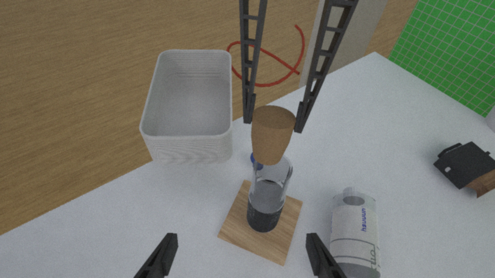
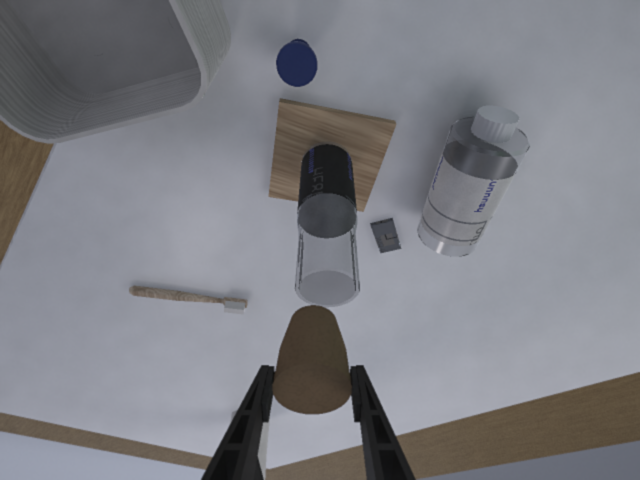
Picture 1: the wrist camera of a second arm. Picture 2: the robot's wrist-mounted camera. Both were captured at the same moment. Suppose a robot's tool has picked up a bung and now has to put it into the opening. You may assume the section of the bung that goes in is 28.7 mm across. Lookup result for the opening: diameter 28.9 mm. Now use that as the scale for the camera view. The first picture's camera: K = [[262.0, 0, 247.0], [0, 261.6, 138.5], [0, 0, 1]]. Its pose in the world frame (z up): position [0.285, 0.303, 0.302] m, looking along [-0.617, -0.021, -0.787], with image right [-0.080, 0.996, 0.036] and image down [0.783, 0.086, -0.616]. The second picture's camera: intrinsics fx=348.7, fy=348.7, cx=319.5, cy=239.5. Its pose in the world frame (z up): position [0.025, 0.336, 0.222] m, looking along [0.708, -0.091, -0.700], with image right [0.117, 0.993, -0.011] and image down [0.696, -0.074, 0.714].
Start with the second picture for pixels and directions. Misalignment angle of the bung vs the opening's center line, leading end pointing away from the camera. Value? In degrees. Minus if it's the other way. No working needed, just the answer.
15
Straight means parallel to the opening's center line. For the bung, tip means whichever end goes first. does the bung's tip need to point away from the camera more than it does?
no
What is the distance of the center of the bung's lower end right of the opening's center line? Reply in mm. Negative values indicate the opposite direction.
-6.5
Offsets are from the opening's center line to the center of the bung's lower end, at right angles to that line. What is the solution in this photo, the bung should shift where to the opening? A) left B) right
B
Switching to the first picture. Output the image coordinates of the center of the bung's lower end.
x=266, y=155
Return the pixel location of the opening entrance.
x=273, y=167
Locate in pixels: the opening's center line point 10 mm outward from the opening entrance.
x=274, y=160
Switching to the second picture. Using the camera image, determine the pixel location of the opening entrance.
x=327, y=288
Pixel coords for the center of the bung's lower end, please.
x=313, y=322
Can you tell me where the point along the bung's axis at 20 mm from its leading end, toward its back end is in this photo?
x=312, y=356
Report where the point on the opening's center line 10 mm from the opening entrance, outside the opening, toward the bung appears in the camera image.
x=327, y=305
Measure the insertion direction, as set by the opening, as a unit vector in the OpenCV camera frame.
[0.01, -0.71, 0.70]
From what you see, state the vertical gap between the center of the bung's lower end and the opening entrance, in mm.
18.0
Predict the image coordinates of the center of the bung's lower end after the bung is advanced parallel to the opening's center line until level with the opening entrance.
x=314, y=291
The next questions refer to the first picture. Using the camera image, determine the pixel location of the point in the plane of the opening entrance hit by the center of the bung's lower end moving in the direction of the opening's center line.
x=264, y=168
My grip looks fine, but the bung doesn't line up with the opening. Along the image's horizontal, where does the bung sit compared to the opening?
To the left of it.
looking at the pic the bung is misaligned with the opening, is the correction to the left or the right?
to the right
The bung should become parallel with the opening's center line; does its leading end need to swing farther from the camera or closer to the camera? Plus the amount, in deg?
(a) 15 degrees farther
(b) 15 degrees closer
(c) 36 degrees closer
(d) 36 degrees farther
a
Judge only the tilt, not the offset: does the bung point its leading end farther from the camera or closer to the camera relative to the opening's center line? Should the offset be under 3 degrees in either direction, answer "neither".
Closer
